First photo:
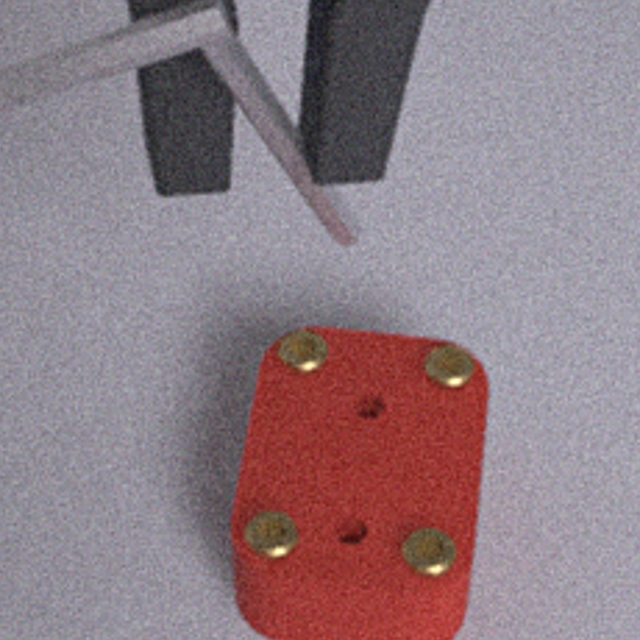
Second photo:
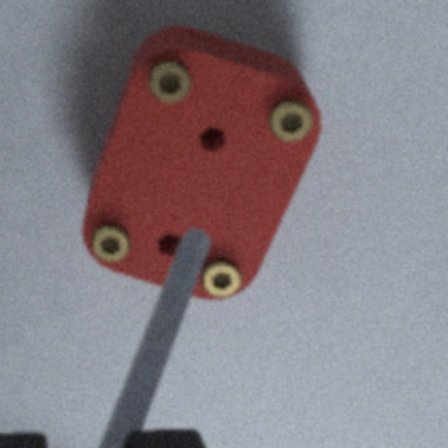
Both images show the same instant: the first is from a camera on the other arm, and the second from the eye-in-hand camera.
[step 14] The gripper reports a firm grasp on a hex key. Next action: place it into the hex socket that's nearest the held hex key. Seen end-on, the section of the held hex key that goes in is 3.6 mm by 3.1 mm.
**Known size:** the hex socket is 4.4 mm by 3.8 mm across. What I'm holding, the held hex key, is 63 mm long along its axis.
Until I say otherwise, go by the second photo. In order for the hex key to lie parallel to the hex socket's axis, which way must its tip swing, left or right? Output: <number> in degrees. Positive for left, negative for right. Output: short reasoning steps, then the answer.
Tip at (197, 236)
20 mm back along its center line: (146, 370)
If it were straight, that would be at (205, 325)
The difference has a component of 66.1 px left
At about 9.66 px/mm, that's 66.1 / 9.66 = 6.8 mm
Its tail end leans asin(6.8 / 20) = 20° that way, so its tip points right
Answer: 20
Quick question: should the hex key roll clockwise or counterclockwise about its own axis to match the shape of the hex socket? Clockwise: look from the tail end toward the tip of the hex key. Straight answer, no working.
Clockwise
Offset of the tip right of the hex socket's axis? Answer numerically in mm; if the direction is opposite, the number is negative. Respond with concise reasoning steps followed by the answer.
Tip at (197, 236), hex socket at (212, 139)
Gap along the axis ≈ 33.7 mm
Pushed straight in, it lands at (189, 140)
Its miss has a component of 22.5 px left
Scale that way ≈ 6.49 px/mm
Offset = 22.5 / 6.49 = 3.5 mm
Answer: -3.5
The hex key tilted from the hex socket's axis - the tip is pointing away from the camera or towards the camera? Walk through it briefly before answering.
Tip at (197, 236)
20 mm back along its center line: (146, 370)
If it were straight, that would be at (205, 325)
The difference has a component of 52.8 px away from the camera
At about 8.16 px/mm, that's 52.8 / 8.16 = 6.5 mm
Its tail end leans asin(6.5 / 20) = 19° that way, so its tip points towards the camera
Answer: Towards
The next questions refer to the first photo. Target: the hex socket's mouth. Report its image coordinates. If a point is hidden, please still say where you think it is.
(369, 406)
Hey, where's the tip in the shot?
(347, 233)
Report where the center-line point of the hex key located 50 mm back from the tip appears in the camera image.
(236, 70)
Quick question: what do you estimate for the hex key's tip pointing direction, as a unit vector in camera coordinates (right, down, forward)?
[0.20, 0.20, 0.96]
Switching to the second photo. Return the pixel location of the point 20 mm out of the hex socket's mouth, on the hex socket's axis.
(220, 190)
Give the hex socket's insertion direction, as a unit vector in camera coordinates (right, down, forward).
[0.11, -0.40, 0.91]
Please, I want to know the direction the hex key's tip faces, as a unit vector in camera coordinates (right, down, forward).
[0.37, -0.69, 0.62]
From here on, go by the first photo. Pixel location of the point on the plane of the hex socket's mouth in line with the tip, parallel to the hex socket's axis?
(343, 411)
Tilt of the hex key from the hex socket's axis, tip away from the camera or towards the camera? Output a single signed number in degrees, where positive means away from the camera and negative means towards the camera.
26
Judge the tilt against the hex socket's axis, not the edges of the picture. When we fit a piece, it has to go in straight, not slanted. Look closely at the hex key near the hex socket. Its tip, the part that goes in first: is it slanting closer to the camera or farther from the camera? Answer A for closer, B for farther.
B
